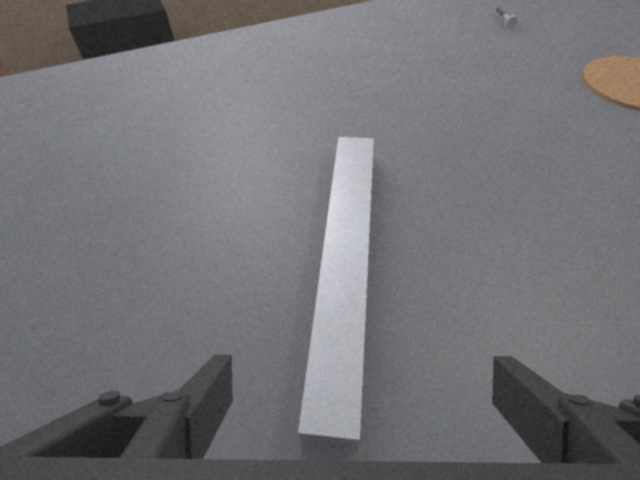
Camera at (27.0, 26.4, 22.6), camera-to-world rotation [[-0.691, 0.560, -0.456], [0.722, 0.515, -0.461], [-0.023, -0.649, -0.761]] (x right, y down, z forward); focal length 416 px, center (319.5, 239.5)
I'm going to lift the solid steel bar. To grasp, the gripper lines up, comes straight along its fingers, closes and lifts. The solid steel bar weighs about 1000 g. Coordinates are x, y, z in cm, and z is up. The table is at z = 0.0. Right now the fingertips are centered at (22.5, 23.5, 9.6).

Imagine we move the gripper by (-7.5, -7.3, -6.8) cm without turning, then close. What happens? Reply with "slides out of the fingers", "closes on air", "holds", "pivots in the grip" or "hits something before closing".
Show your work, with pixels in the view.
Open fingertips: (273, 254) and (411, 254)
Their height above the table: 2.8 cm
Way in: clear.
Between the pads: nothing. They close 0.3 cm short of it.
Answer: closes on air

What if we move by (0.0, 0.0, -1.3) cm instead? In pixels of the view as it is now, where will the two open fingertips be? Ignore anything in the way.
(239, 393) and (481, 394)

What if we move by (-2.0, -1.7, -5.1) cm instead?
(264, 366) and (448, 367)

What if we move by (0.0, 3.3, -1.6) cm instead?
(308, 469) and (576, 473)

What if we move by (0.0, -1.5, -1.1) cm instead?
(211, 362) and (444, 363)

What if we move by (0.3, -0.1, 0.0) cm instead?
(224, 383) and (486, 385)
